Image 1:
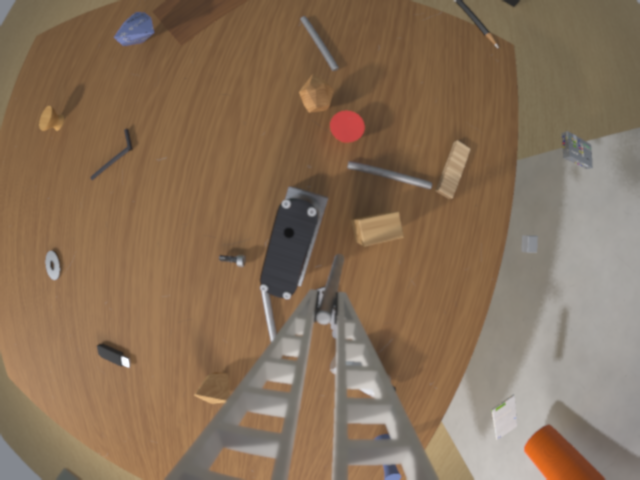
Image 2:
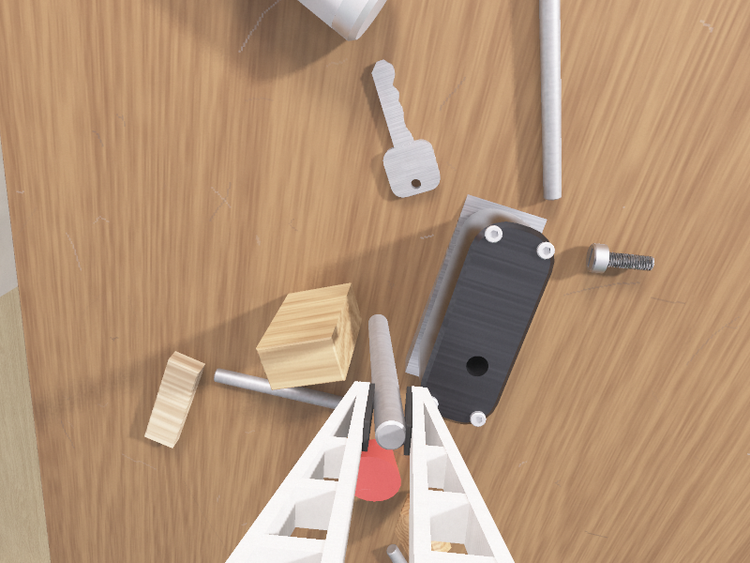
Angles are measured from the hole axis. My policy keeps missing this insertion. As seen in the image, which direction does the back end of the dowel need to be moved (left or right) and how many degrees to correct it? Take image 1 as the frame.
Right, 5 degrees
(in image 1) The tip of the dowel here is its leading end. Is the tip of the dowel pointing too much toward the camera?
Yes
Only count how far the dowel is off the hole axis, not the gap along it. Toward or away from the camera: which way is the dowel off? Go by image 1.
Away from the camera
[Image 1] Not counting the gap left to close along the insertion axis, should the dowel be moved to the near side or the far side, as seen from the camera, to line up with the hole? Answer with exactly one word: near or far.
near
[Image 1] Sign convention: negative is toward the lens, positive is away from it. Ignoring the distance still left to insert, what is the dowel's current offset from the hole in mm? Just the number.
5.5
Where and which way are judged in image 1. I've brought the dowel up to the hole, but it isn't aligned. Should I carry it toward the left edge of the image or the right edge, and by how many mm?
The left edge, 38.2 mm
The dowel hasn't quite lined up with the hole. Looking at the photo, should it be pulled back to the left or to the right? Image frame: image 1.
It should be pulled back to the left.
